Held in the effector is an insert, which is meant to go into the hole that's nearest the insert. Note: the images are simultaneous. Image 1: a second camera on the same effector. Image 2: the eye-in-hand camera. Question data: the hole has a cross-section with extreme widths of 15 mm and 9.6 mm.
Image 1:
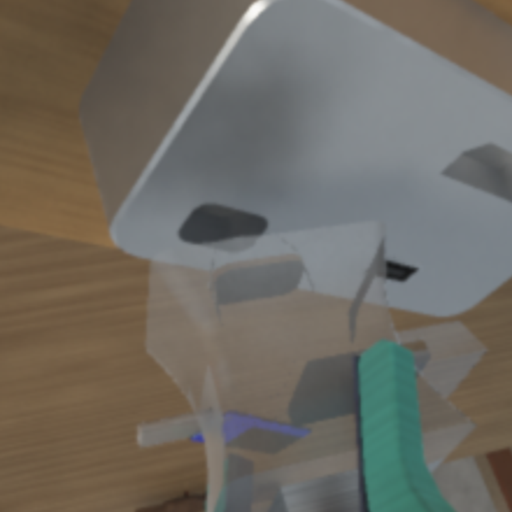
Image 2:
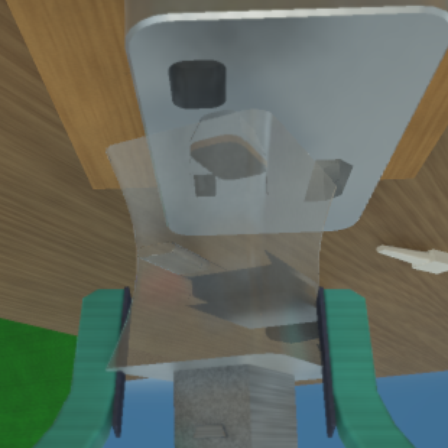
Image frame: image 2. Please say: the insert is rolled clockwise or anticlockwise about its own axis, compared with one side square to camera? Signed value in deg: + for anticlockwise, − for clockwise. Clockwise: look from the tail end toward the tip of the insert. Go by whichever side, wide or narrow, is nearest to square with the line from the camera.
25
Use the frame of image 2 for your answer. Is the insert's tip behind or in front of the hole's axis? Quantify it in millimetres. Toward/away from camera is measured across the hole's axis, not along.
In front, 1 mm
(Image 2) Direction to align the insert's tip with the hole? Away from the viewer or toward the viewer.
Away
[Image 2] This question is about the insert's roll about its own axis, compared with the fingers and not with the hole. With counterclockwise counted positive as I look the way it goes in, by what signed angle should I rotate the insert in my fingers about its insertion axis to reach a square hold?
-26°
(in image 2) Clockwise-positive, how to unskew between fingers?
+26°
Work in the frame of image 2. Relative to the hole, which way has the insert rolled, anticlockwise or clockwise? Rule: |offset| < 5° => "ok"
Anticlockwise
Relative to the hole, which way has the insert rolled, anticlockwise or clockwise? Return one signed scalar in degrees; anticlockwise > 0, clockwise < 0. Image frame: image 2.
26
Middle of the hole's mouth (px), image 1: (224, 229)
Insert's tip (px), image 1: (246, 248)
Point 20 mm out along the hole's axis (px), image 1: (257, 329)
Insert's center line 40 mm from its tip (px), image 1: (330, 479)
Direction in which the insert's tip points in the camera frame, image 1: [-0.32, -0.89, 0.33]
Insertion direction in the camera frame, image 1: [-0.30, -0.89, 0.35]
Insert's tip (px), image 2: (228, 125)
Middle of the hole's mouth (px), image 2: (198, 85)
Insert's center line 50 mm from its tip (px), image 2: (238, 430)
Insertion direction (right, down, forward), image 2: [-0.04, -0.98, 0.21]
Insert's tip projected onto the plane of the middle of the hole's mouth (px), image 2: (226, 80)
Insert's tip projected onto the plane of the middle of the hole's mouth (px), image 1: (232, 208)
